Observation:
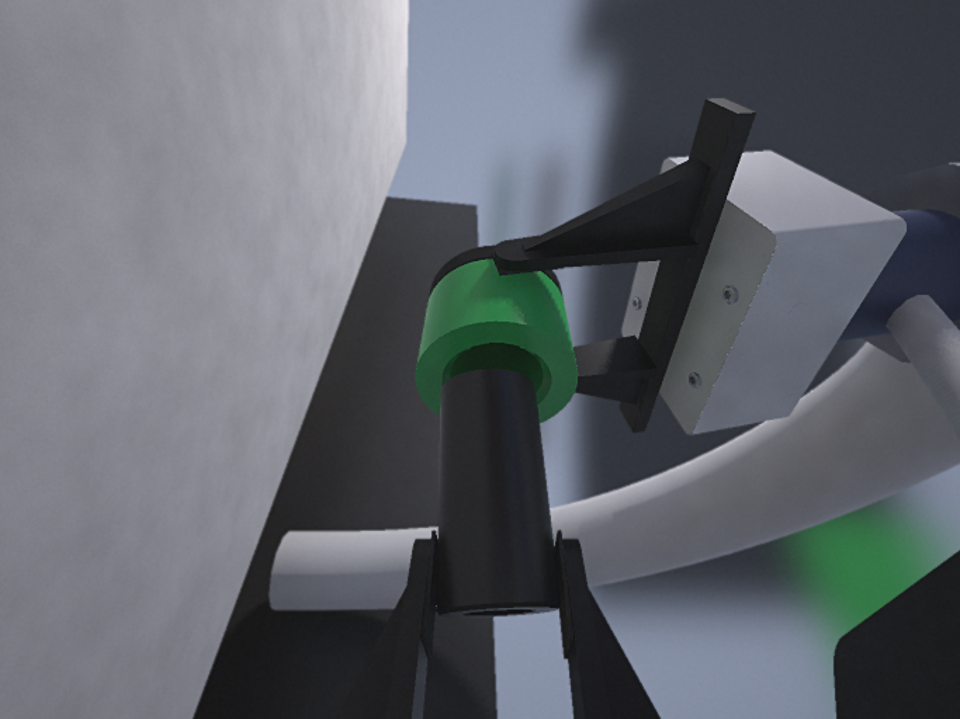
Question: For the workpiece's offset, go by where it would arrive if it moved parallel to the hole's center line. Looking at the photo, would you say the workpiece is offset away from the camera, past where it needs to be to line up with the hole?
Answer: No
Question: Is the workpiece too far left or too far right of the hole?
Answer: left
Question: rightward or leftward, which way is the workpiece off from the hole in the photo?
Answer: leftward
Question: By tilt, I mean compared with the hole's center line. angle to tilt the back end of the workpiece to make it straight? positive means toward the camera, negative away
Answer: +15°
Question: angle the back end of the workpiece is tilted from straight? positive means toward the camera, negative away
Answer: -15°
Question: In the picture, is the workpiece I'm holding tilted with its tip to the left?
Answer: Yes
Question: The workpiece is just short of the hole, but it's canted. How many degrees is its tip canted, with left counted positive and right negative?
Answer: +3°
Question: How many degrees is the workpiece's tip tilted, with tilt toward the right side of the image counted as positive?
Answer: -3°
